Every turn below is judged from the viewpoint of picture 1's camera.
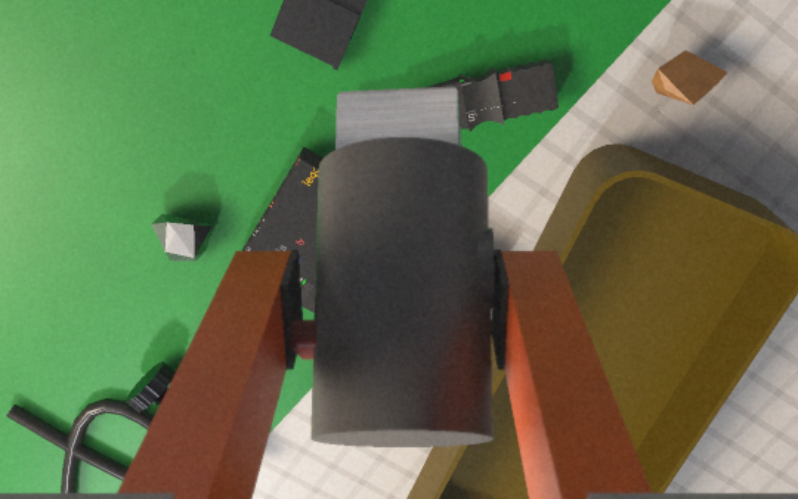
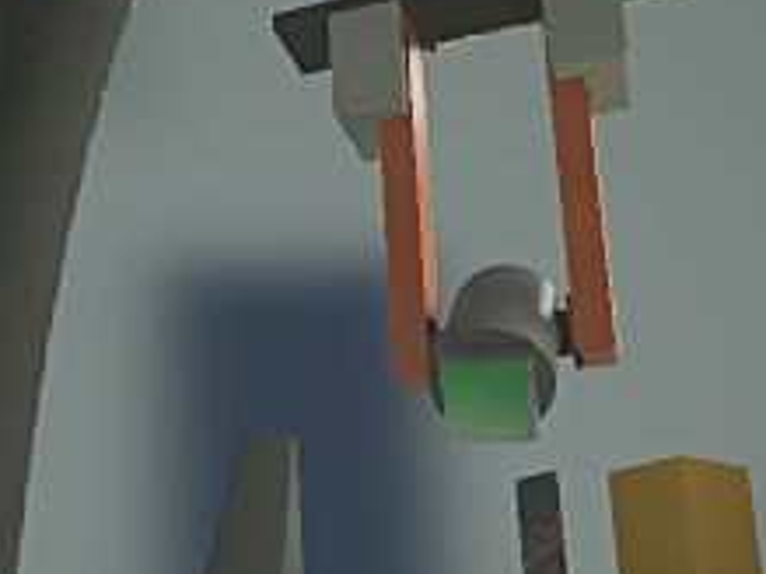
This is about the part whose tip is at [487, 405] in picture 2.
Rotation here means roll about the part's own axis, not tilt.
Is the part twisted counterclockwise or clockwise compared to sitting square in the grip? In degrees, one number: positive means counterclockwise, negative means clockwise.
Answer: 5
